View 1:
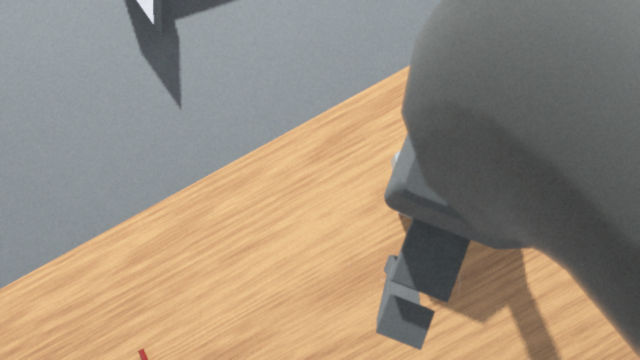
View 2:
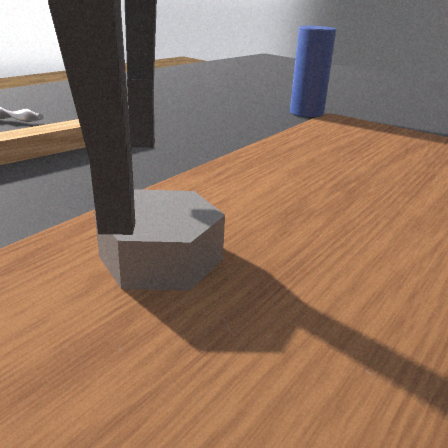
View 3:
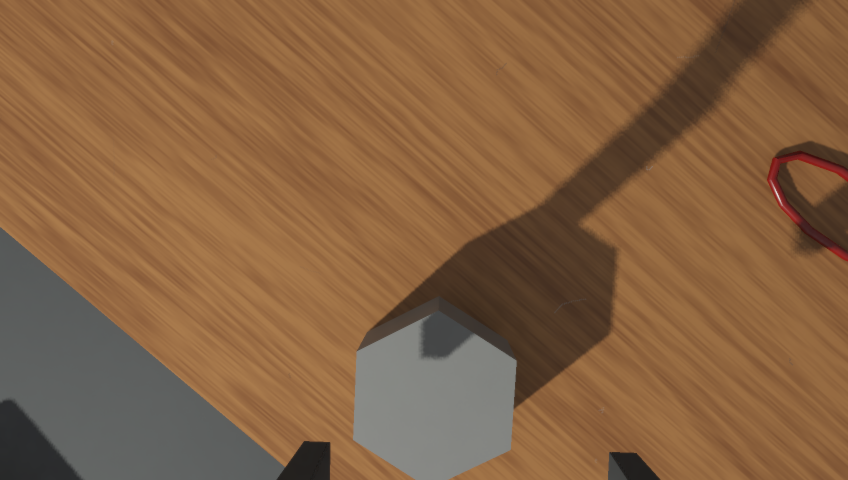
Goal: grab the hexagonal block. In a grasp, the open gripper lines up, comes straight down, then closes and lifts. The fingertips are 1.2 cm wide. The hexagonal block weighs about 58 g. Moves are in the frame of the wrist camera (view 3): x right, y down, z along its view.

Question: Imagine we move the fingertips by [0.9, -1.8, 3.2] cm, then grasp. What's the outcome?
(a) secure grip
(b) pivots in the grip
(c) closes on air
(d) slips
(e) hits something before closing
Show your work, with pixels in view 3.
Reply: Open fingertips: [370, 374] and [601, 381]
Their height above the table: 1.4 cm
Way in: a finger hits the hexagonal block at [365, 401].
Answer: e
